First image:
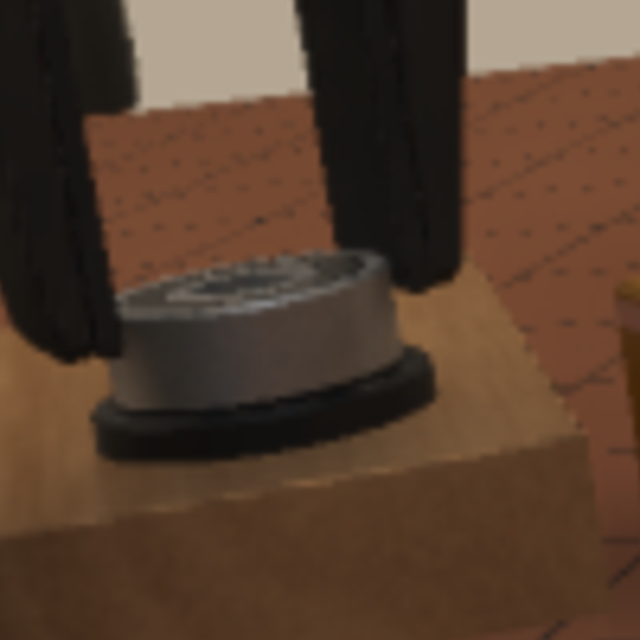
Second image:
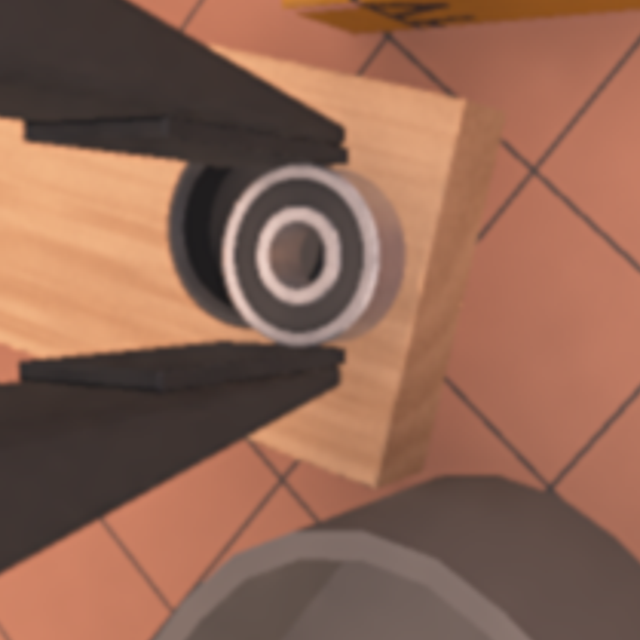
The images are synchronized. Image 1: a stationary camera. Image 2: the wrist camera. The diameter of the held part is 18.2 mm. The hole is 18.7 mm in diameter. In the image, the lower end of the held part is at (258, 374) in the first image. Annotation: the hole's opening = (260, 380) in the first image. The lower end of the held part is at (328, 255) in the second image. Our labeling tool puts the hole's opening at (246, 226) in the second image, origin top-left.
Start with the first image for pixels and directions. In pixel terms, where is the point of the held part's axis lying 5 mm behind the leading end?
(245, 295)
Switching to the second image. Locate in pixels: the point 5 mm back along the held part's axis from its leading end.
(301, 255)
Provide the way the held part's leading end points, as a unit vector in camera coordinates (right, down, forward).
[0.43, 0.01, 0.90]
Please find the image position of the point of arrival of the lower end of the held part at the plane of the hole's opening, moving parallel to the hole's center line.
(341, 255)
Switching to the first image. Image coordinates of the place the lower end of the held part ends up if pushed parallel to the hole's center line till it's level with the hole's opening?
(266, 417)
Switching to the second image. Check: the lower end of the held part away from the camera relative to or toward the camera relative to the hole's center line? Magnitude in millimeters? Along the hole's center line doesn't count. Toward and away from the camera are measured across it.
toward, 12 mm
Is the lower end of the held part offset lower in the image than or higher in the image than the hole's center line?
lower
